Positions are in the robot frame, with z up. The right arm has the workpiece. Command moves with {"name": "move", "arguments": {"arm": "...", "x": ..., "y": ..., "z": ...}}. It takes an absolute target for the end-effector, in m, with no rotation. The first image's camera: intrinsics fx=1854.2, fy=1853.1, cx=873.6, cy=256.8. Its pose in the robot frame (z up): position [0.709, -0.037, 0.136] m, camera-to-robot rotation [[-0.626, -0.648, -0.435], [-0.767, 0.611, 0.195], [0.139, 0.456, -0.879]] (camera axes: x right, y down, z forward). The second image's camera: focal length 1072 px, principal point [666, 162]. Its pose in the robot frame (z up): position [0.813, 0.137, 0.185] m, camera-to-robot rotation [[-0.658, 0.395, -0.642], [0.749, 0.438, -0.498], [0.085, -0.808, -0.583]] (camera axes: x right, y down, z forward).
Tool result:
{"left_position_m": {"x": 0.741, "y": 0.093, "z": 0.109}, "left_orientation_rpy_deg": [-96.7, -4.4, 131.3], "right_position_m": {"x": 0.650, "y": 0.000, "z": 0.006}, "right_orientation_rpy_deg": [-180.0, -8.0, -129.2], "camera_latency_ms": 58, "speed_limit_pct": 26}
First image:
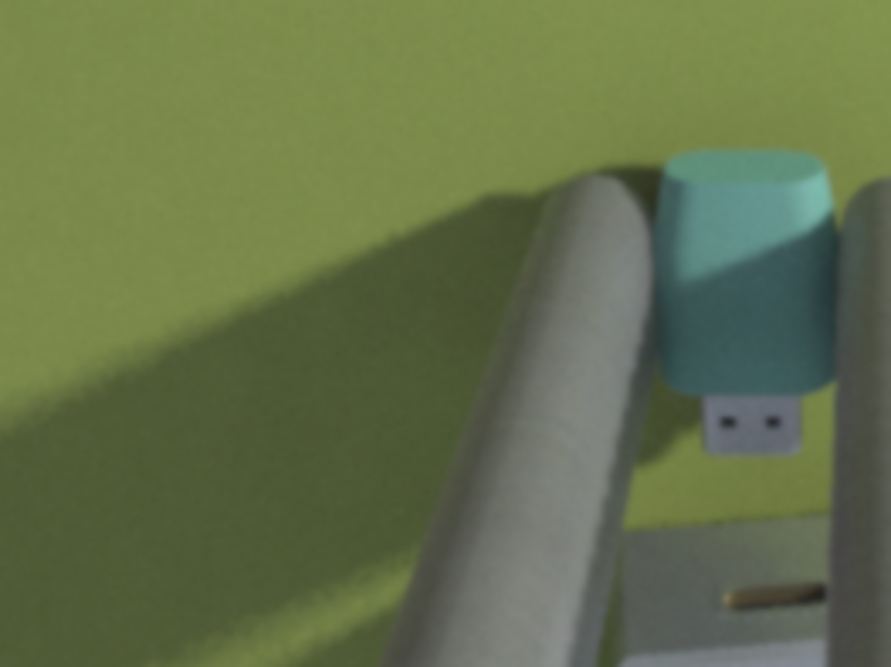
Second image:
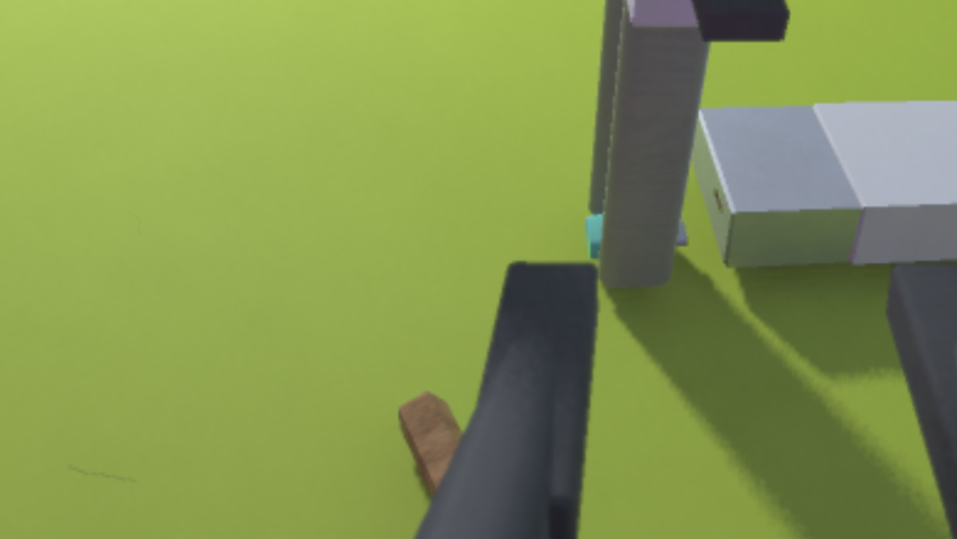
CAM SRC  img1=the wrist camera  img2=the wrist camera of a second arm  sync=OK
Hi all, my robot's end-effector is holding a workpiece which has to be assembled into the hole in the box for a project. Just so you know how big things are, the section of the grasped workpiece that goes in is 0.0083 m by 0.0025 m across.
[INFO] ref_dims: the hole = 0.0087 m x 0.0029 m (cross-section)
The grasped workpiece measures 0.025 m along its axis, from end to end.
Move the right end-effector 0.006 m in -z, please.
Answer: {"name": "move", "arguments": {"arm": "right", "x": 0.650, "y": 0.000, "z": 0.000}}
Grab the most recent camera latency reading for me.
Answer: 58 ms
